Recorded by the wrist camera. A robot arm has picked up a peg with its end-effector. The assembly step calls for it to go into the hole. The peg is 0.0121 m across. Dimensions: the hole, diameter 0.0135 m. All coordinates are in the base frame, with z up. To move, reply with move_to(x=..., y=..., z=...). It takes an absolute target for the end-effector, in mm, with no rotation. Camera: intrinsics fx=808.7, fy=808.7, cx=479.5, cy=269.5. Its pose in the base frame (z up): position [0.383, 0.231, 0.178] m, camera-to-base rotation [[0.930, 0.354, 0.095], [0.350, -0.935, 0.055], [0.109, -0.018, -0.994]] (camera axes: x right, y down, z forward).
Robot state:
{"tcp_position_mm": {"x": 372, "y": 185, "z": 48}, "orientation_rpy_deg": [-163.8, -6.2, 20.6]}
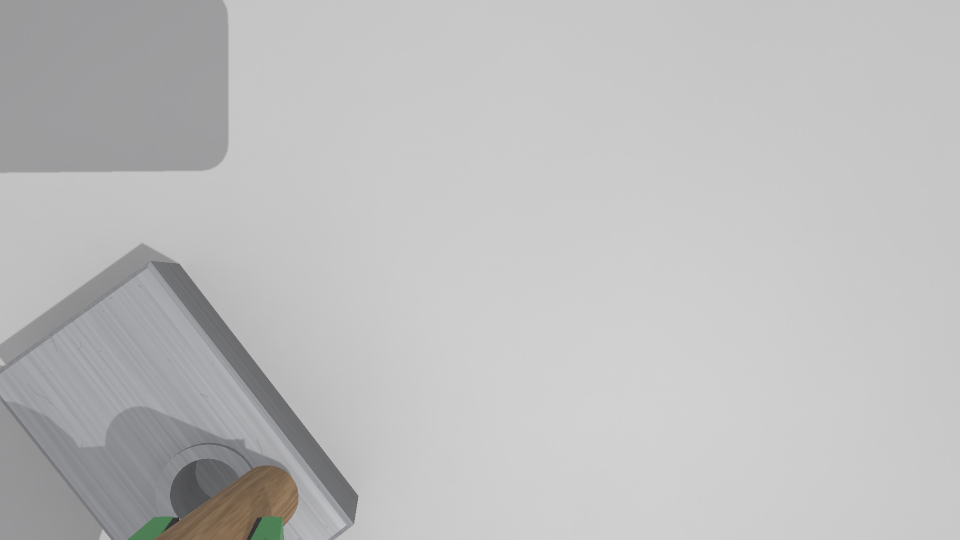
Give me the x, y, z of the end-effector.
{"x": 372, "y": 185, "z": 48}
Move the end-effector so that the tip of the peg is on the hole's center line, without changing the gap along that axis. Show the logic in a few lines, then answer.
Now at {"x": 372, "y": 185, "z": 48}
Move by {"x": -11, "y": -4, "z": 0}
x: 372 - 11 = 361
y: 185 - 4 = 181
z: 48 + 0 = 48
Answer: move_to(x=361, y=181, z=48)
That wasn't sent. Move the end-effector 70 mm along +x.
move_to(x=442, y=185, z=48)
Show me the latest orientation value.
[-163.8, -6.2, 20.6]
